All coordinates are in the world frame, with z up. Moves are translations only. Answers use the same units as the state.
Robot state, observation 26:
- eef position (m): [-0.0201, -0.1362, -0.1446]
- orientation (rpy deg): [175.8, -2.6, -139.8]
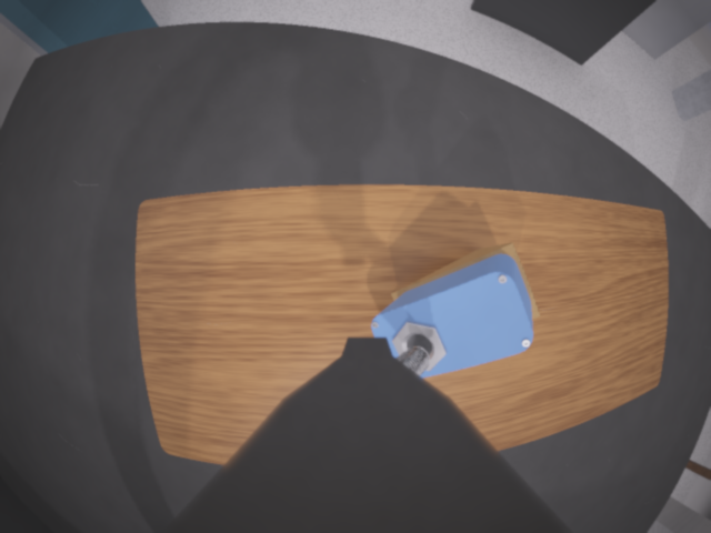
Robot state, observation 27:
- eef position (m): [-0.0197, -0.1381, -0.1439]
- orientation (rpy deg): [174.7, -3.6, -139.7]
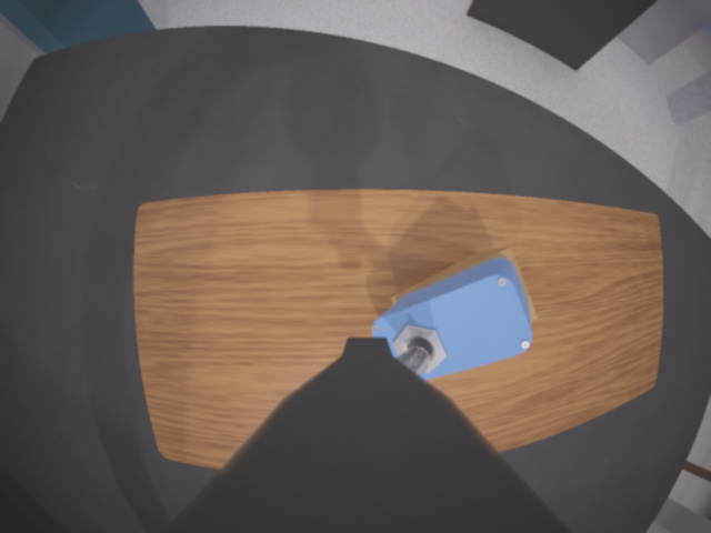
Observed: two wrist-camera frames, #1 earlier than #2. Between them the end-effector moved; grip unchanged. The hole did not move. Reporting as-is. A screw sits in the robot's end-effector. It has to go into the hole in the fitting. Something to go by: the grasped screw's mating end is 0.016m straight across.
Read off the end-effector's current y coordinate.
-0.1381
